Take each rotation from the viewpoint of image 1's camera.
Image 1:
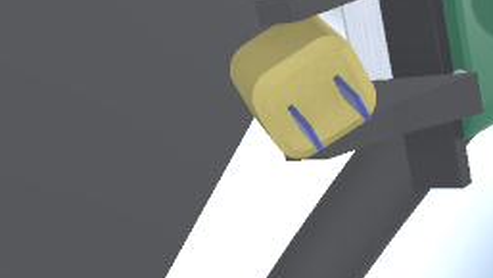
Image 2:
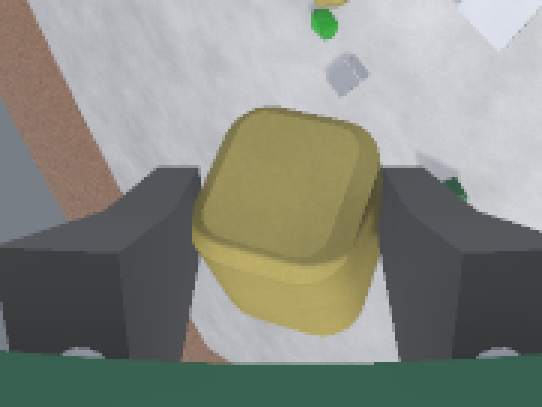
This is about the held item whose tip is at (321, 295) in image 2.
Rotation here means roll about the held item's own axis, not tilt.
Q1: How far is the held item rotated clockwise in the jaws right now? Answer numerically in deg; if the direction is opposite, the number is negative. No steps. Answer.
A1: -19
